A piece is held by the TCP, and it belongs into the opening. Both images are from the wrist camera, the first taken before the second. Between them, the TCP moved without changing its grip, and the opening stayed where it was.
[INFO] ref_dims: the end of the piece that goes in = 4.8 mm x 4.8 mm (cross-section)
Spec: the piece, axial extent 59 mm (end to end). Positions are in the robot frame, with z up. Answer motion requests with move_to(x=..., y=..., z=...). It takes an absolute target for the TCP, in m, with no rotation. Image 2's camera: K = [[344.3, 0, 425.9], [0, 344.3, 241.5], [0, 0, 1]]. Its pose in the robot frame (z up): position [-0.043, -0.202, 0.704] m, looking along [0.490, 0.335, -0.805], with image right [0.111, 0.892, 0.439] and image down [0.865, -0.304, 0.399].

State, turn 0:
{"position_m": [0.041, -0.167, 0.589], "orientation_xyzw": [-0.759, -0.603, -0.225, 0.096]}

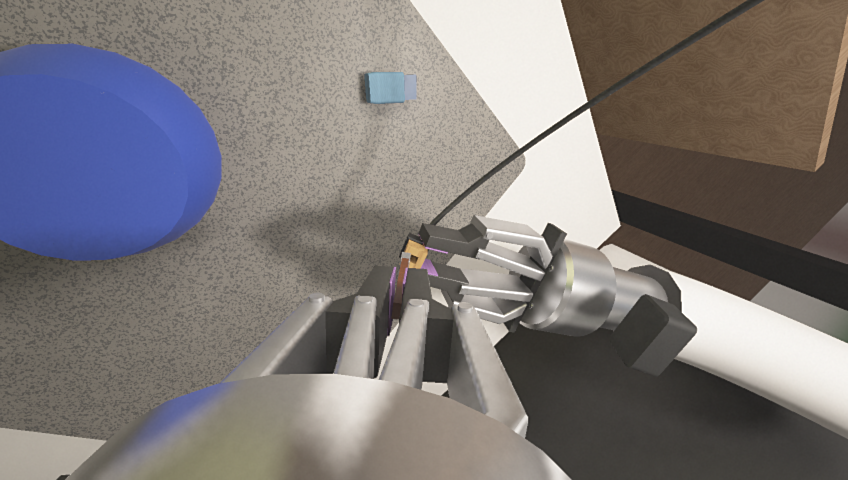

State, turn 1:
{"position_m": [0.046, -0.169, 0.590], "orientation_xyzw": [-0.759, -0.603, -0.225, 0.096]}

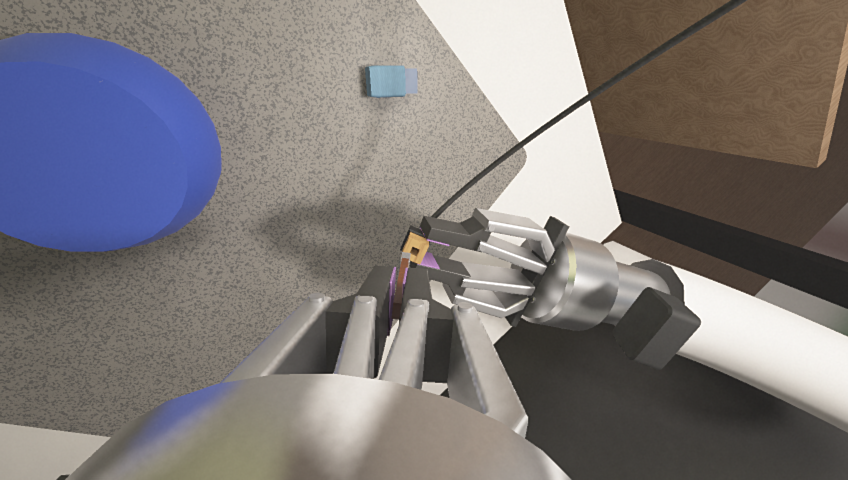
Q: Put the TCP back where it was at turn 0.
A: move_to(x=0.041, y=-0.167, z=0.589)
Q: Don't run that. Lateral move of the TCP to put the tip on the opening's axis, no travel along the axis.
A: move_to(x=0.053, y=-0.167, z=0.592)
